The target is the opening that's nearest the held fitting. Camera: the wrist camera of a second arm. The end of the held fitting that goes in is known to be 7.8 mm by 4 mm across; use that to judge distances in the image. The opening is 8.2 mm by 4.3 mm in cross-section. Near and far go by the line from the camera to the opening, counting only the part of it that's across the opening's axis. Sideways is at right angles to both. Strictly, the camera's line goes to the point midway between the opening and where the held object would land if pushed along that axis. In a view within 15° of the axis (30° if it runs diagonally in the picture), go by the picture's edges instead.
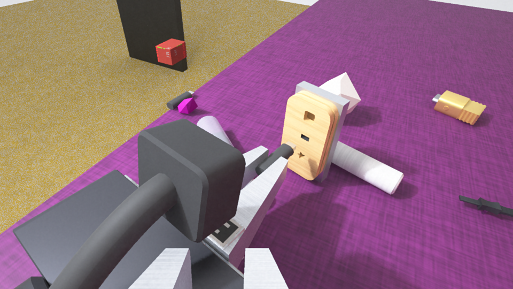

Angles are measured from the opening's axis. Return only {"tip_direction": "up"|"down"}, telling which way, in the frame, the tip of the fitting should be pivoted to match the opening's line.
{"tip_direction": "down"}
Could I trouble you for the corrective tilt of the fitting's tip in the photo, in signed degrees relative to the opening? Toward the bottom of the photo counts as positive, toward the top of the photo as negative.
+4°
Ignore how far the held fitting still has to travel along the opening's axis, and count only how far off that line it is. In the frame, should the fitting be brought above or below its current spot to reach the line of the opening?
Below
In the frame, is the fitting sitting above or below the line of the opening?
Above
